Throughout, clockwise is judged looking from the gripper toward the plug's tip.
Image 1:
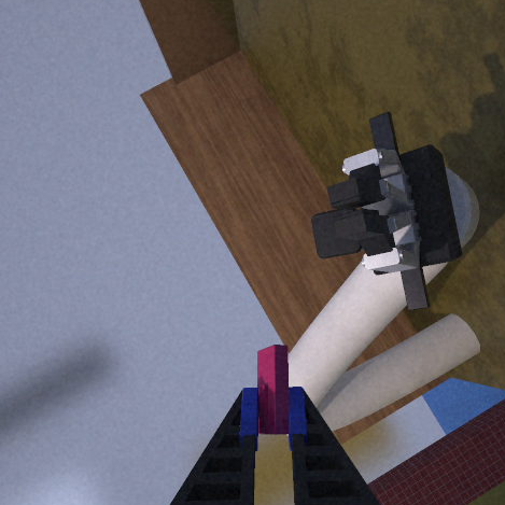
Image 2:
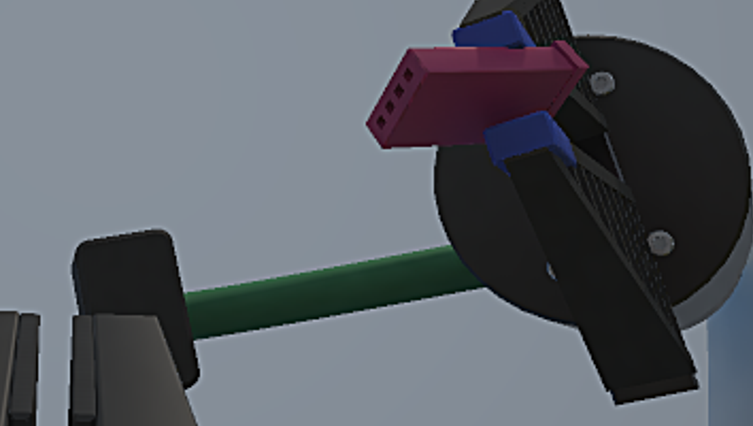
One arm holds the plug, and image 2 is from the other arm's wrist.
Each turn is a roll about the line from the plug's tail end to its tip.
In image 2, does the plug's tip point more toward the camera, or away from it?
Toward
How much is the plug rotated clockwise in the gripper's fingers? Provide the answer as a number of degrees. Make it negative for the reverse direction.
25
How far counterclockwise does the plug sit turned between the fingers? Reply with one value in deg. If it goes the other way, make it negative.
-25
